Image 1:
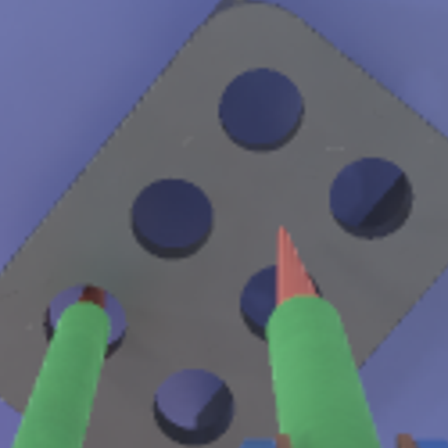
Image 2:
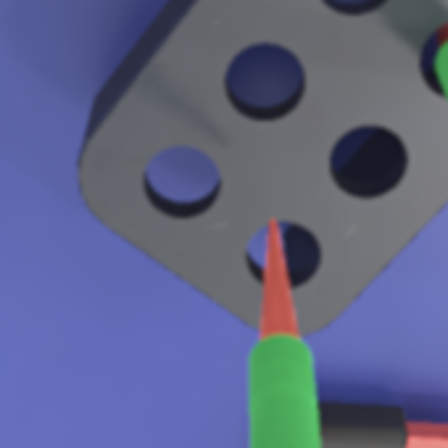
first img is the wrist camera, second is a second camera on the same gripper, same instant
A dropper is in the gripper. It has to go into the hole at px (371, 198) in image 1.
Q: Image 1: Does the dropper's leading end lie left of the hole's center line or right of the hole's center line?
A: Left

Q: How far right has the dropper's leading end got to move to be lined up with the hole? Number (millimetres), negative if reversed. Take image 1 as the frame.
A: +15.1

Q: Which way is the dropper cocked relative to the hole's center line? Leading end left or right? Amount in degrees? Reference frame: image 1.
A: 0 deg
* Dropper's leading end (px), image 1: [282, 231]
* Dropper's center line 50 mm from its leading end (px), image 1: [309, 353]
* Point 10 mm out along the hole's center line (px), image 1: [379, 213]
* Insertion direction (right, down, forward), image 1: [0.00, -0.16, 0.99]
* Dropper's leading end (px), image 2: [272, 222]
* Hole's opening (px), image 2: [181, 182]
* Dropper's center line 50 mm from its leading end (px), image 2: [282, 389]
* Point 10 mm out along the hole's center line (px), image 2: [179, 207]
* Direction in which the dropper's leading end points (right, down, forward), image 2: [0.02, -0.52, 0.85]
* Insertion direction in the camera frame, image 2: [0.02, -0.52, 0.85]
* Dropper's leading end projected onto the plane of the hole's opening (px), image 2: [270, 178]
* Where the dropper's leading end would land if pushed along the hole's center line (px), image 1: [276, 202]

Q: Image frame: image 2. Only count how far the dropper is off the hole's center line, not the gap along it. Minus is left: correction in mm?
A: -15.1 mm

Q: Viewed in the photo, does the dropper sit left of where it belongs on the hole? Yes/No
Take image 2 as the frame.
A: No
